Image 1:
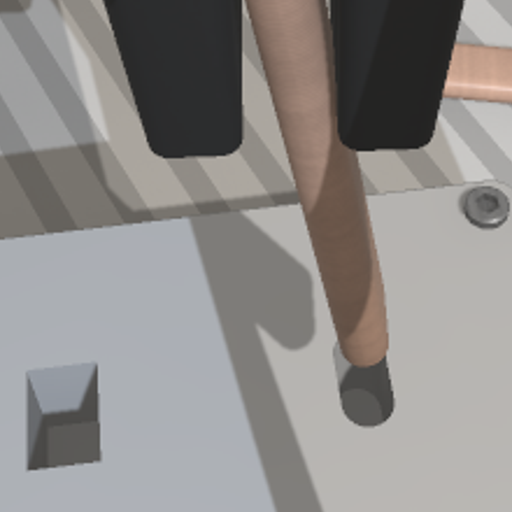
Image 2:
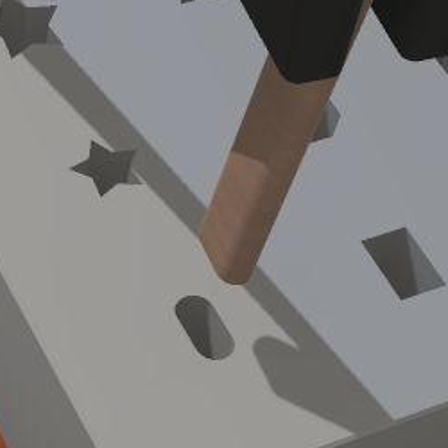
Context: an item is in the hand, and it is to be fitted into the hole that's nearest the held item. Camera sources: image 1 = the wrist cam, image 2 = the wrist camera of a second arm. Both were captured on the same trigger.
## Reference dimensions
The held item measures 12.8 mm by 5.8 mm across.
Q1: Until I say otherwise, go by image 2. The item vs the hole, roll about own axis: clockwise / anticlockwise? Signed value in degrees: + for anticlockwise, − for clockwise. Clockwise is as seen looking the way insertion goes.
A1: -6
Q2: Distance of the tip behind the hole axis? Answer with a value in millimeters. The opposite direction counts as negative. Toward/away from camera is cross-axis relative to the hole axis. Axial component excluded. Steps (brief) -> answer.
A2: Image 2: tip at (223, 256), hole at (204, 327)
Image 1: tip at (362, 318), hole at (363, 377)
Let g be the gap along the axis, d the offset away from image 2's camera, and s the offset to the right in image 2
s ≈ -0.1 mm
In image 2 it looks 11.5 mm out along the axis: 0.62 g + 0.78 d = 11.5
In image 1 it looks 6.9 mm out along the axis: 0.45 g - 0.79 d + 0.42 s = 6.9
Solving: g = 17.2 mm, d = 1.0 mm
Answer: +1.0
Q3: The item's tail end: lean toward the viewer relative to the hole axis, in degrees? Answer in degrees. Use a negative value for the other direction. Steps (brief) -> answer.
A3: If it were straight, the item would be seen about 41° from end-on
It's seen about 47° from end-on
Its tail end leans 47 - 41 = 6° away from the viewer, so its tip points toward the viewer
Answer: -6
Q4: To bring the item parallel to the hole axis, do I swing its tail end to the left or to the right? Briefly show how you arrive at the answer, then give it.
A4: Tip at (223, 256)
30 mm back along its center line: (283, 112)
If it were straight, that would be at (260, 120)
The difference has a component of 19.5 px to the right
At about 7.05 px/mm, that's 19.5 / 7.05 = 2.8 mm
Its tail end leans asin(2.8 / 30) = 5° that way, so its tip points to the left
Answer: left
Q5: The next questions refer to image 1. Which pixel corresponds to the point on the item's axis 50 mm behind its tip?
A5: (303, 67)
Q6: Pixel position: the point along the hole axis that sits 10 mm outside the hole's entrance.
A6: (364, 340)
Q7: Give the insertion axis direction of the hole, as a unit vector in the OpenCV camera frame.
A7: [0.04, 0.64, 0.77]
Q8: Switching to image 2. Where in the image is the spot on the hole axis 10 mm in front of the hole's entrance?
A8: (215, 289)
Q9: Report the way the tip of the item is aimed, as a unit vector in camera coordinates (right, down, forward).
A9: [-0.21, 0.56, 0.80]
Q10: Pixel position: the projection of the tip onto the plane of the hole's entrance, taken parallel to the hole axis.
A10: (205, 322)
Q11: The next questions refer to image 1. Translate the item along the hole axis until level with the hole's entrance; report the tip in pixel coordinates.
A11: (360, 383)
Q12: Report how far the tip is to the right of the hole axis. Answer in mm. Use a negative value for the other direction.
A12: -0.4
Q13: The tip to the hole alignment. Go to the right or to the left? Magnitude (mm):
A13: right, 0.4 mm
